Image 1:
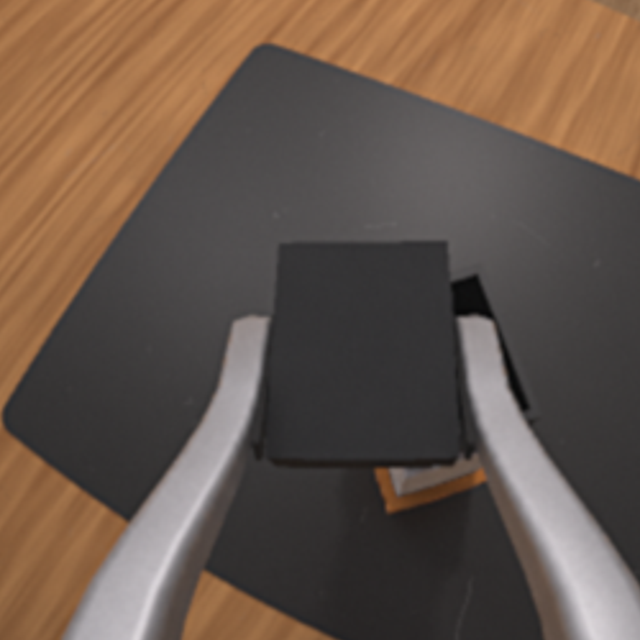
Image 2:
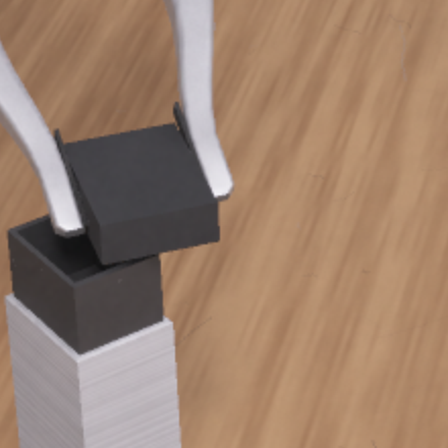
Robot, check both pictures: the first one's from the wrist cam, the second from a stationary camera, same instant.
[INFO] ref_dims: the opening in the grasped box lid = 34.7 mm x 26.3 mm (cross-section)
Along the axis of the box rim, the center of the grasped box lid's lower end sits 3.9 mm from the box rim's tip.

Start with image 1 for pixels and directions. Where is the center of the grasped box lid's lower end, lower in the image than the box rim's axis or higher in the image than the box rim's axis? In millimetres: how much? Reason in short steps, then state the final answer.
Lower end at (364, 365), box rim at (450, 357)
Gap along the axis ≈ 3.9 mm
Pushed straight on, it lands at (365, 370)
Its miss has a component of 11.1 px down in the image
Scale that way ≈ 5.02 px/mm
Offset = 11.1 / 5.02 = 2.2 mm
=> Lower, 2.2 mm
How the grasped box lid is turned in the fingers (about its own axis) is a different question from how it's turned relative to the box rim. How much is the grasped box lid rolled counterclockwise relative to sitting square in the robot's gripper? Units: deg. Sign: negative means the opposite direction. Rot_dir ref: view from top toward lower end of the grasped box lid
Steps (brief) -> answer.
Across its lower end, its midline runs from (282, 364) to (448, 363)
Square in the fingers, that would run from (282, 365) to (448, 363)
So it's rolled about 0°
=> 0
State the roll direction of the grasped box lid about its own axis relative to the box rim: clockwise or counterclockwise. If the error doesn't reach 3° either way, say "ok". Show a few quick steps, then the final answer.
Across its lower end, its midline runs from (282, 364) to (448, 363)
Matched to the box rim, that would run from (284, 387) to (443, 341)
So it's rolled about 16° clockwise
=> Clockwise
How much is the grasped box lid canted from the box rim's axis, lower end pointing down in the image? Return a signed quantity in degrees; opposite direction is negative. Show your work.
Lower end at (364, 365)
10 mm back along its center line: (362, 348)
If it were straight, that would be at (363, 351)
The difference has a component of 2.4 px up in the image
At about 5.6 px/mm, that's 2.4 / 5.6 = 0.4 mm
Its top leans asin(0.4 / 10) = 2° that way, so its lower end points down in the image
=> +2
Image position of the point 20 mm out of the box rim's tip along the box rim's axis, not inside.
(461, 326)
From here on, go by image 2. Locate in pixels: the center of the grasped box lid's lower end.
(140, 212)
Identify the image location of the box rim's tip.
(82, 241)
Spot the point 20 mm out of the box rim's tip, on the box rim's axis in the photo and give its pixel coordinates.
(77, 175)
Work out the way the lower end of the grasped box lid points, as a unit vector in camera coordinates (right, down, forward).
[0.01, 0.86, 0.52]
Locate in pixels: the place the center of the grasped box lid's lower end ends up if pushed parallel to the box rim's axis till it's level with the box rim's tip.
(141, 224)
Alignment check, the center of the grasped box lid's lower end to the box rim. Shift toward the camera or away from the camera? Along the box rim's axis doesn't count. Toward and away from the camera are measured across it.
Toward
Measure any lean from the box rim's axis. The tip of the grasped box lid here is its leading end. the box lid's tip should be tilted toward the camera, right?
yes
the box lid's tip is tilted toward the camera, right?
no
